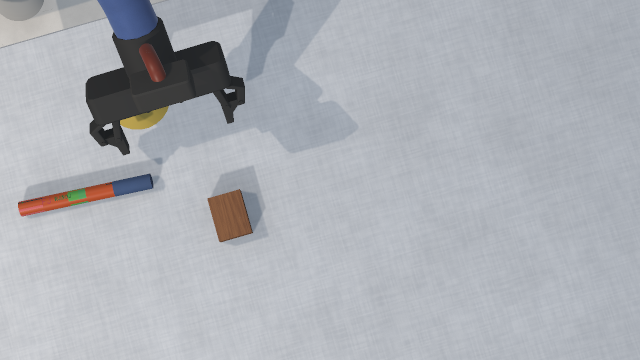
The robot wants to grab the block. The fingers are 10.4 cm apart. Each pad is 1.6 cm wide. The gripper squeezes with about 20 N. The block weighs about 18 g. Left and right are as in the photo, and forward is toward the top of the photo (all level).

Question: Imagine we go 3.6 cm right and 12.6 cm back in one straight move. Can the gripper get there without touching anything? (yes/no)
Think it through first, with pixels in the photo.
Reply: Path of the gripper's tip: (178, 134) to (211, 256)
Height above the table: 3.3 cm to 3.3 cm
Nothing is in the way.
Answer: yes
